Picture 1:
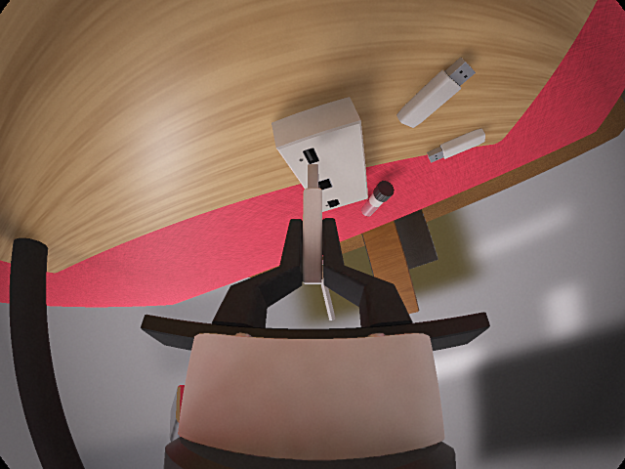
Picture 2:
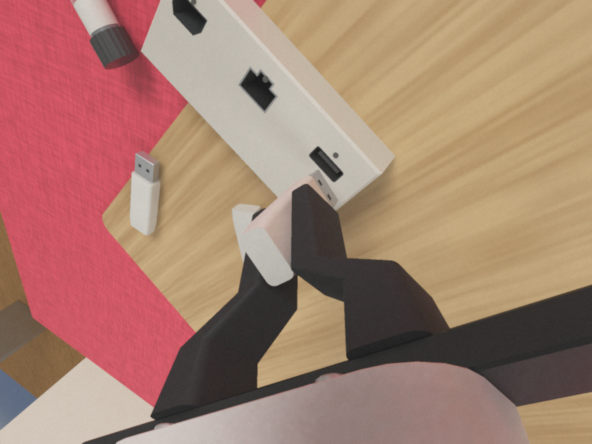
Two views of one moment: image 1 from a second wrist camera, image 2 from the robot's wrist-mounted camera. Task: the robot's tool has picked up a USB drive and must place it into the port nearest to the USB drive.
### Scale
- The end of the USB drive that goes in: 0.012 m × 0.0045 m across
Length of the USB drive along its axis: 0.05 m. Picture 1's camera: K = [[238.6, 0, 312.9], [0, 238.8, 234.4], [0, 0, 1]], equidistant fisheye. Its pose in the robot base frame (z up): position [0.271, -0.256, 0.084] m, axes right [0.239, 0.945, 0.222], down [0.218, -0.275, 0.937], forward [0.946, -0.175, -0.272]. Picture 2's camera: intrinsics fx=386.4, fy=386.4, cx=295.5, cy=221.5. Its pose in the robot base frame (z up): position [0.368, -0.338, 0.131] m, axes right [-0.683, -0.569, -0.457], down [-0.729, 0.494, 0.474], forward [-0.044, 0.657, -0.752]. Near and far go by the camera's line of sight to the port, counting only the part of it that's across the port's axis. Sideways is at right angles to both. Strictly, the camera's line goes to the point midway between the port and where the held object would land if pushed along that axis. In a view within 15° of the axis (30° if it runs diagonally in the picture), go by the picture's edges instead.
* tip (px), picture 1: [313, 170]
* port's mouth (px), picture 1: [311, 156]
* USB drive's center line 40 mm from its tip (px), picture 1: [312, 259]
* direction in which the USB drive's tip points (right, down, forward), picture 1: [0.01, -0.97, 0.25]
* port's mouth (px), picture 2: [326, 164]
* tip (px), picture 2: [323, 188]
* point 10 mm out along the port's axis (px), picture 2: [313, 175]
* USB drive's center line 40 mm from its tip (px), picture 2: [281, 238]
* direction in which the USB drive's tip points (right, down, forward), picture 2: [0.30, -0.37, 0.88]
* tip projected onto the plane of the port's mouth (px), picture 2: [336, 174]
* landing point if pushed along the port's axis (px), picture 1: [308, 151]
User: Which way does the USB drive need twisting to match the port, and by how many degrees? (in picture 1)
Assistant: Counterclockwise, 12°
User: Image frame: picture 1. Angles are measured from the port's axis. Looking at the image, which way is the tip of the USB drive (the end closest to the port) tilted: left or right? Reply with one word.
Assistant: right
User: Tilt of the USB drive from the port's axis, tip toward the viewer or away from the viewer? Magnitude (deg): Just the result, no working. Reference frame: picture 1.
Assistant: 0°
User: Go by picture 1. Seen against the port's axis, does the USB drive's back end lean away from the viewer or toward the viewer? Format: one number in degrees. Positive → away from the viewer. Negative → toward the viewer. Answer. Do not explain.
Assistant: 0
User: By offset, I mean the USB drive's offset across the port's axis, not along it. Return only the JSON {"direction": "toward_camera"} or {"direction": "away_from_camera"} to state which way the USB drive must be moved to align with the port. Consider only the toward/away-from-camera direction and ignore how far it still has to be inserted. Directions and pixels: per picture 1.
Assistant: {"direction": "away_from_camera"}
